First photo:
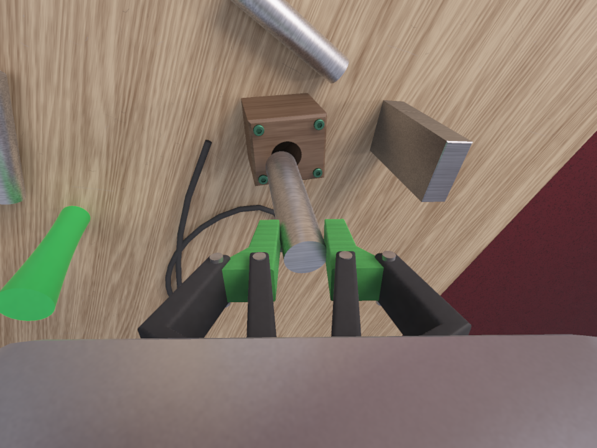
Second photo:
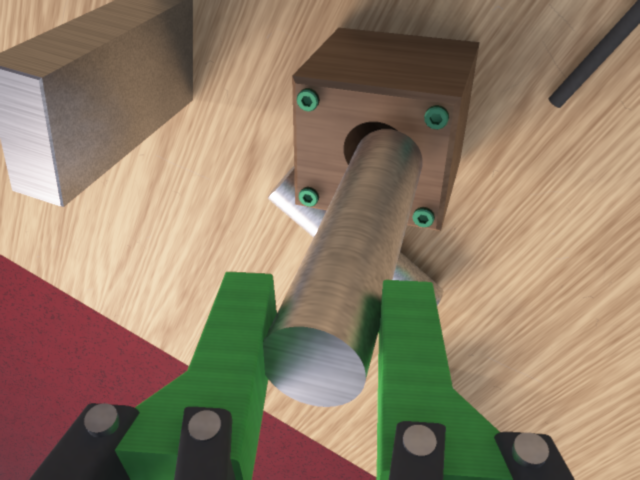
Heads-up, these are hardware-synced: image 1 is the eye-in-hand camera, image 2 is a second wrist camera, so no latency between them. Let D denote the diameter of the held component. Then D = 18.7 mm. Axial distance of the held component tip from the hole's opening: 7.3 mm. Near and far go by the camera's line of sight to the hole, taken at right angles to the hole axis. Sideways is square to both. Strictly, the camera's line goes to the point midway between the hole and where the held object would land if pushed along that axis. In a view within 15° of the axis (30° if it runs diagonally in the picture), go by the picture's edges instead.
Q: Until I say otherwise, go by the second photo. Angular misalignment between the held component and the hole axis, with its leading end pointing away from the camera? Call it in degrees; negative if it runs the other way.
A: 2.9

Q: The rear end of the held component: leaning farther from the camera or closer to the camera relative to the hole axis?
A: closer
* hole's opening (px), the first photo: (286, 156)
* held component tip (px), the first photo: (280, 165)
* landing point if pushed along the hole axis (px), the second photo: (394, 149)

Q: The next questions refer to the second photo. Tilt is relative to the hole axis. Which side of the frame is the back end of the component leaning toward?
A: Right

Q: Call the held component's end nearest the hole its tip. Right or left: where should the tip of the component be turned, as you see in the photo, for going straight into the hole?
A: right
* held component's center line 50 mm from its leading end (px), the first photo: (294, 215)
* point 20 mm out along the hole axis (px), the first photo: (293, 171)
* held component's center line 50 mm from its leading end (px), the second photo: (348, 267)
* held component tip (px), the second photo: (388, 161)
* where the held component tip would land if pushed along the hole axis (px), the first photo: (278, 160)
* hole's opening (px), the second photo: (376, 153)

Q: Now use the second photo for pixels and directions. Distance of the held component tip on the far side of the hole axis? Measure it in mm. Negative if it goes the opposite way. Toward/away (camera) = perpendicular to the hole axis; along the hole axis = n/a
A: -3.7

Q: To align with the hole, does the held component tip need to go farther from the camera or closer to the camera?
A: farther

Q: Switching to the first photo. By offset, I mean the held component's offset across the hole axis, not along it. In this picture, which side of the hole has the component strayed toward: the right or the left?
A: It has strayed toward the left.

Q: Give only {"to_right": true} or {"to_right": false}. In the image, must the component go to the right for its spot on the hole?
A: {"to_right": true}
